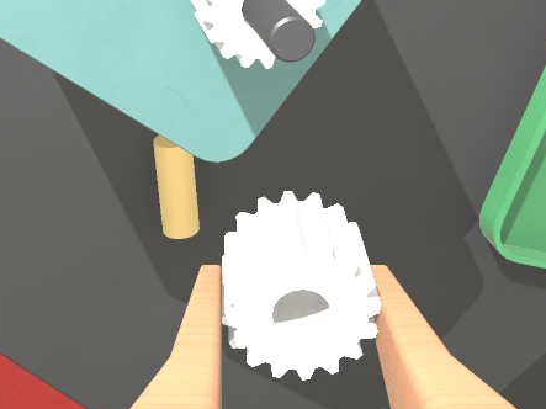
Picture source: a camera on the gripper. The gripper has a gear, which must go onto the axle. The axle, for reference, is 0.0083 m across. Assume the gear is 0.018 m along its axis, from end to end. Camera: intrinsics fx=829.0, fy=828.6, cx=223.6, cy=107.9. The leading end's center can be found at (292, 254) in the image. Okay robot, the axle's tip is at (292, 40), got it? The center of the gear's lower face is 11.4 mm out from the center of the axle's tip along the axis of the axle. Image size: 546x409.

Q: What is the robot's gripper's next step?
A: Swing the gear's back end 11° to the right, pivoting on its leading end. Move the gear 2.0 mm to the right and 35.5 mm toward the top of the picture. Then guide it straight on.
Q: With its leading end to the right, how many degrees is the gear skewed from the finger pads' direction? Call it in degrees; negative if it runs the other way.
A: 0
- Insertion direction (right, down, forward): [-0.18, -0.36, 0.91]
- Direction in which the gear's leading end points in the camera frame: [0.00, -0.36, 0.93]
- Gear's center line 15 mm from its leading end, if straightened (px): (317, 303)
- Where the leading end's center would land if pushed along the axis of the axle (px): (276, 222)
